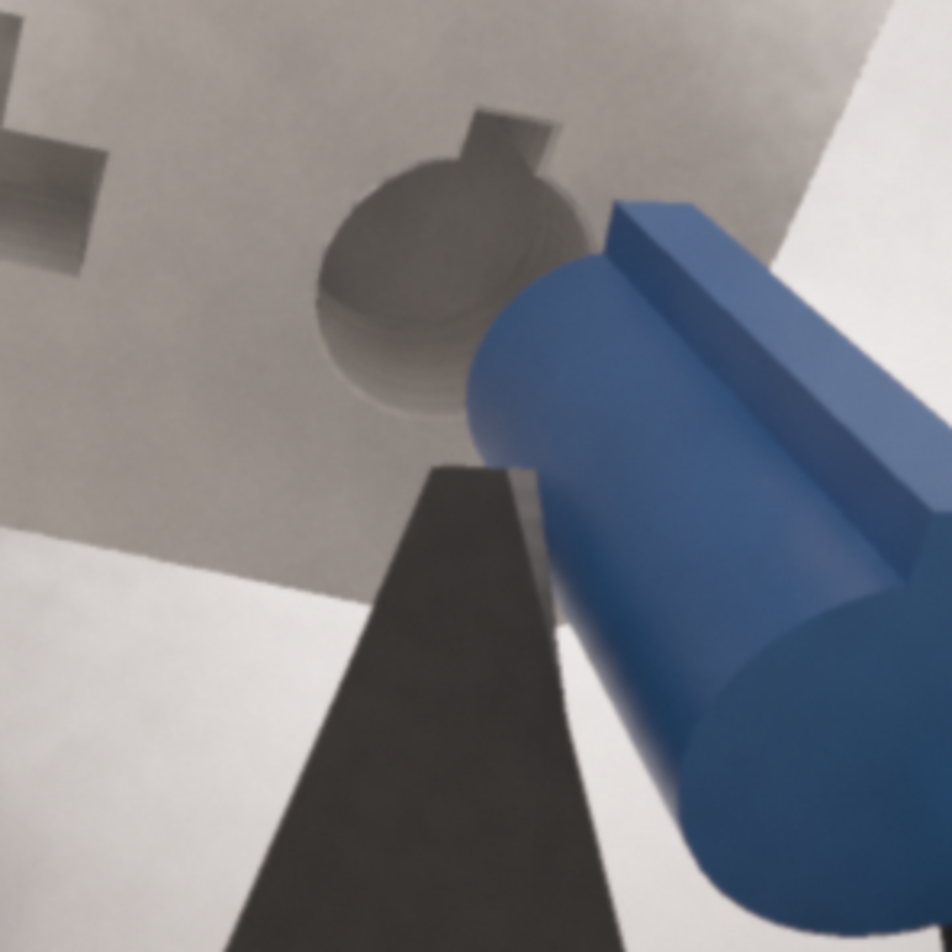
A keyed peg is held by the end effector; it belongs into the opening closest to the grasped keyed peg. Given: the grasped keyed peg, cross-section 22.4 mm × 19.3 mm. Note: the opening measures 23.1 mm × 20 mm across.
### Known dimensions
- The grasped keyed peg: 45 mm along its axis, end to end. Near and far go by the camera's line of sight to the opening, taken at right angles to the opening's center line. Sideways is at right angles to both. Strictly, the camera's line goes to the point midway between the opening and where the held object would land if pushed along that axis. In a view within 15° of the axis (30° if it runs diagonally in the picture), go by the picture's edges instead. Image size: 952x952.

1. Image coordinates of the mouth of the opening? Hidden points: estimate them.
(453, 293)
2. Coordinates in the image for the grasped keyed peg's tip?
(610, 386)
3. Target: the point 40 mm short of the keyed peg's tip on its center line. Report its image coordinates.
(856, 711)
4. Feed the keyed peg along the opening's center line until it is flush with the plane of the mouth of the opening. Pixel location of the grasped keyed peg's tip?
(572, 324)
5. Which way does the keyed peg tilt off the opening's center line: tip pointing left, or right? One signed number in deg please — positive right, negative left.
-2.6
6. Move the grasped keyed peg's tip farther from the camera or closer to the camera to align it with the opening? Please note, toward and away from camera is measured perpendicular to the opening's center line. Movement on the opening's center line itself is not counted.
Closer
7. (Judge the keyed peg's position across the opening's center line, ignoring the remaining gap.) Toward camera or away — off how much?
6.6 mm away from the camera.
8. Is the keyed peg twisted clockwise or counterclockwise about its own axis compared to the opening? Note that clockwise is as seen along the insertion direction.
Counterclockwise
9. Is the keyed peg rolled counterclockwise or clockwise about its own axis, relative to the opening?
Counterclockwise
